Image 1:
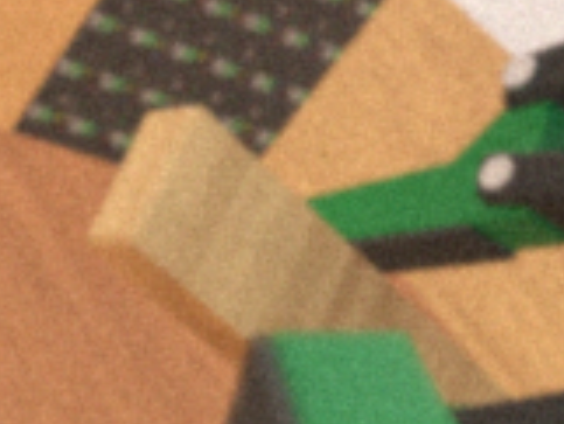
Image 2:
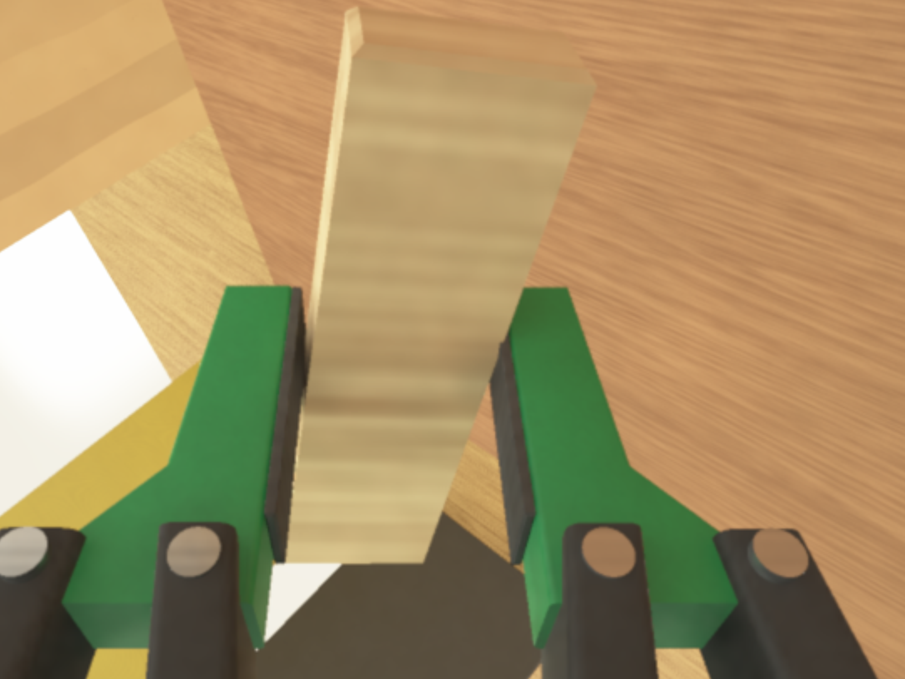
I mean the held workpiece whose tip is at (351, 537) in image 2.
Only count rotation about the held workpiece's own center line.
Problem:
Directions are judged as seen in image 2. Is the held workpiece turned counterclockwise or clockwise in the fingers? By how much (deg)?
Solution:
counterclockwise, 5 degrees

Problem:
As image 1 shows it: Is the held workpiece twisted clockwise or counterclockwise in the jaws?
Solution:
clockwise

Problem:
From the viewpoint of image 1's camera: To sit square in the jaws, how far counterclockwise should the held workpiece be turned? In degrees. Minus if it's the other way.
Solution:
5

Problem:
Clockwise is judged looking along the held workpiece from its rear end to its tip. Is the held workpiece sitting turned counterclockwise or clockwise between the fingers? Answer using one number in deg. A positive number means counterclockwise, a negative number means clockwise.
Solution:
5
